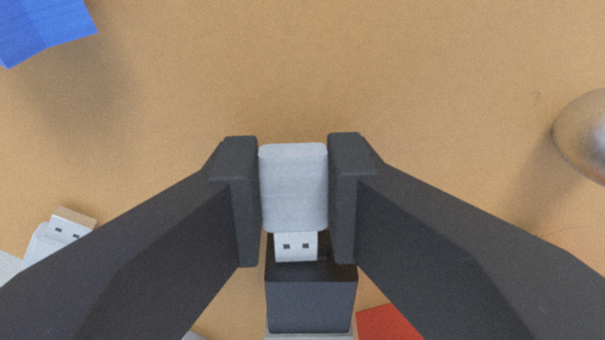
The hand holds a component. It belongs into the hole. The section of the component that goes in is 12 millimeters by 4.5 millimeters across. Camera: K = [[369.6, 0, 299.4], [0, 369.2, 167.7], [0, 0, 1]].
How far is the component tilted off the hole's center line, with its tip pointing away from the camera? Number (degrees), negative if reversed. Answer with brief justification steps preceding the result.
If it were straight, the component would be seen about 38° from end-on
It's seen about 49° from end-on
Its rear end leans 49 - 38 = 11° farther from the camera, so its tip points closer to the camera
Answer: -11
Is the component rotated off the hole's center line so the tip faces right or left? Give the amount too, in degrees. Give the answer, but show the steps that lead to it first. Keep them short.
Tip at x=296, y=256
30 mm back along its center line: x=293, y=165
If it were straight, that would be at x=297, y=177
The difference has a component of 4.7 px left
At about 4.04 px/mm, that's 4.7 / 4.04 = 1.2 mm
Its rear end leans asin(1.2 / 30) = 2° that way, so its tip points right
Answer: 2 deg right
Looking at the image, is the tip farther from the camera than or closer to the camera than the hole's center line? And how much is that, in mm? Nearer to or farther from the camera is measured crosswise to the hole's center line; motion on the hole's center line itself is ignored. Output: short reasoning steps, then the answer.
Tip at x=296, y=256, hole at x=310, y=254
Gap along the axis ≈ 1.6 mm
Pushed straight in, it lands at x=296, y=259
Its miss has a component of 6.1 px closer to the camera
Scale that way ≈ 2.73 px/mm
Offset = 6.1 / 2.73 = 2.2 mm
Answer: 2.2 mm closer
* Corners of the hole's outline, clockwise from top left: x=289, y=247, x=331, y=247, x=332, y=261, x=289, y=261
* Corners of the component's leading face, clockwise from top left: x=276, y=252, x=316, y=250, x=317, y=260, x=275, y=262
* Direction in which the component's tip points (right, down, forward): [0.02, 0.88, 0.47]
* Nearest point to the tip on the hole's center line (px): x=310, y=250
